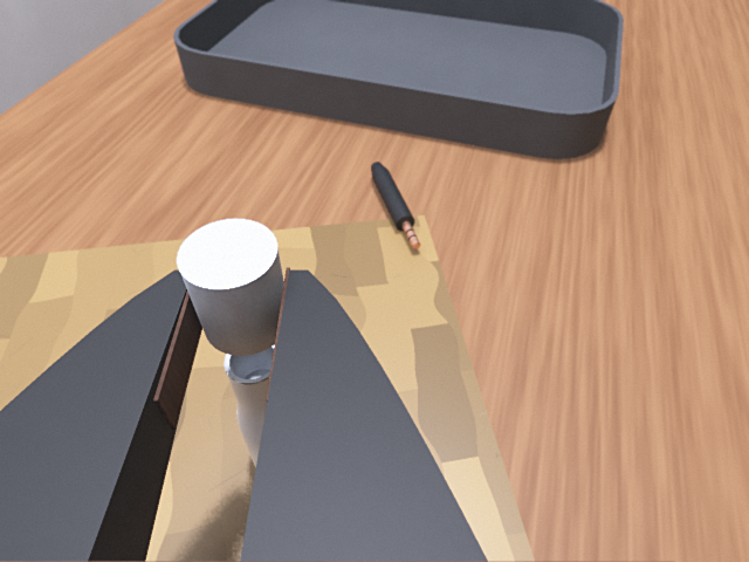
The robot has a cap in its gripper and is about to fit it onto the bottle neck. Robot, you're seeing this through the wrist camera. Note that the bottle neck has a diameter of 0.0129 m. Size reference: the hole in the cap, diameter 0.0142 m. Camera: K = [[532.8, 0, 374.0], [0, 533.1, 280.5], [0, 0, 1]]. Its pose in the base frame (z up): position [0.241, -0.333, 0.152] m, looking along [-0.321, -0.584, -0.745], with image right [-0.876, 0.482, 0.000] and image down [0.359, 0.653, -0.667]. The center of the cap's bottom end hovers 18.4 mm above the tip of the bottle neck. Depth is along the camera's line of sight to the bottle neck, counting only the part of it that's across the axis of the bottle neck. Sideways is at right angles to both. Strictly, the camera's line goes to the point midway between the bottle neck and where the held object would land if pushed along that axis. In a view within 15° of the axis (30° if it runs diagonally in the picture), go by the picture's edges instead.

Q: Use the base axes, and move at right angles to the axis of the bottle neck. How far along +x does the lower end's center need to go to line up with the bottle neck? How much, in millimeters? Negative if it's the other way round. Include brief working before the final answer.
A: Move right ≈ -1.3 mm, along [-0.99, 0.12, 0.00]
Move farther from the camera ≈ 4.0 mm, along [-0.12, -0.99, 0.00]
x: -1.3 × -0.99 + 4.0 × -0.12 = 0.8 mm
Answer: 0.8
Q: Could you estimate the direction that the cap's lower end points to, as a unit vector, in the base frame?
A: [0.00, 0.00, -1.00]
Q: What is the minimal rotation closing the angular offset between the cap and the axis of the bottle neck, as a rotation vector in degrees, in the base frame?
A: [0, 0, 0]
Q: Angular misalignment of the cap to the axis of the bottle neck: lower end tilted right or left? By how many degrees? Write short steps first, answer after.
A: Lower end at [247, 321]
10 mm back along its center line: [238, 288]
If it were straight, that would be at [238, 288]
The difference has a component of 0.0 px right
At about 5.58 px/mm, that's 0.0 / 5.58 = 0.0 mm
Its back end leans asin(0.0 / 10) = 0° that way
Answer: 0°
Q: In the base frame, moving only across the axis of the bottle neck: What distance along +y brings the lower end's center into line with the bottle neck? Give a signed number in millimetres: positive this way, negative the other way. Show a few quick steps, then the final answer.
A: Move right ≈ -1.3 mm, along [-0.99, 0.12, 0.00]
Move farther from the camera ≈ 4.0 mm, along [-0.12, -0.99, 0.00]
y: -1.3 × 0.12 + 4.0 × -0.99 = -4.1 mm
Answer: -4.1
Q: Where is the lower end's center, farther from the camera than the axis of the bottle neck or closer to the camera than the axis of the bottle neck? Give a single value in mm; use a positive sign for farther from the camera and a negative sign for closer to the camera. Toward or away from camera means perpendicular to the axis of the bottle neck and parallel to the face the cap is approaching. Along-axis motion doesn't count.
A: -4.0
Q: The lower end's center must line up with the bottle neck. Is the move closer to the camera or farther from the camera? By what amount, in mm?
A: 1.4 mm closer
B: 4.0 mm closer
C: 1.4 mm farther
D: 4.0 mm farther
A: D
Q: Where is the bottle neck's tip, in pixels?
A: [252, 359]
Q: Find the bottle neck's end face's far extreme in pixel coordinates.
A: [246, 337]
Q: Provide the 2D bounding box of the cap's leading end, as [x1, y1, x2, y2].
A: [204, 289, 290, 356]
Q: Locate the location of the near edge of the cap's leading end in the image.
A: [257, 354]
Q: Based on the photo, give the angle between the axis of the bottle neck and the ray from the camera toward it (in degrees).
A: 36°
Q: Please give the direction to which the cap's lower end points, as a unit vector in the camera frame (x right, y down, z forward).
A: [0.00, 0.67, 0.75]
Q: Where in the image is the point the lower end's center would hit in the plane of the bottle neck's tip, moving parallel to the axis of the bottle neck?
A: [262, 371]
